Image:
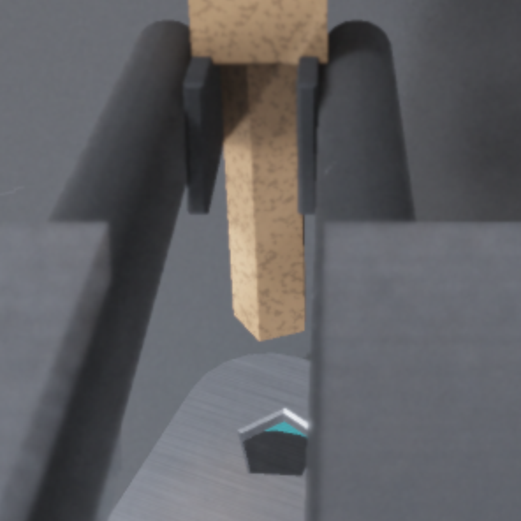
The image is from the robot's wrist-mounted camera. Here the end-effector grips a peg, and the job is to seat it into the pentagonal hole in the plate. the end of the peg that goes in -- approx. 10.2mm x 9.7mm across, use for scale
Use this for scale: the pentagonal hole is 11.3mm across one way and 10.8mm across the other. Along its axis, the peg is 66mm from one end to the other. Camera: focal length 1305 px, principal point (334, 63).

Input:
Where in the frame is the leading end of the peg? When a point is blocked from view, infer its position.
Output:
(273, 316)

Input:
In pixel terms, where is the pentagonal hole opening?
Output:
(279, 444)

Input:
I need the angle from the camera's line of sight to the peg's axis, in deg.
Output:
45 degrees

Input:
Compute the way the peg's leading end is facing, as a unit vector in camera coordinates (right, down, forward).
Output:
[0.00, 0.83, 0.55]

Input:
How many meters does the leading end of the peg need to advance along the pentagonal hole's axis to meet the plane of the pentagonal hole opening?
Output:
0.0162 m

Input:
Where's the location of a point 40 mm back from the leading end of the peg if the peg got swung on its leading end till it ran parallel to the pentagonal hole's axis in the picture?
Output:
(264, 74)

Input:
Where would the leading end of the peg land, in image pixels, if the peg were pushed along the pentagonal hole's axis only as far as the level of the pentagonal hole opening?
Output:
(276, 398)

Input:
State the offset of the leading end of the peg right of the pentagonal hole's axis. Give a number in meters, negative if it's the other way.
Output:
-0.0003

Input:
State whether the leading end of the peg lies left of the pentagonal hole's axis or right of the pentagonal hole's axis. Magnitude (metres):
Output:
left, 0.0003 m

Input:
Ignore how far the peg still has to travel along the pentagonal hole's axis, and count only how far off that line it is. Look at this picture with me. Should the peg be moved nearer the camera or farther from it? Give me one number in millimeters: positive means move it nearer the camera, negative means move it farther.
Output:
+8.3 mm

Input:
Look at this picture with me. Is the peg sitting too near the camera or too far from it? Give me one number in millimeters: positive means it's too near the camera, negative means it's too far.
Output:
-8.3 mm

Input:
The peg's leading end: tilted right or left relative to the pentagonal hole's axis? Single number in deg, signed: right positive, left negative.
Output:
0

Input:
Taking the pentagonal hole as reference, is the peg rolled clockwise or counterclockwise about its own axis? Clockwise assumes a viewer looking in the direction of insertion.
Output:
counterclockwise
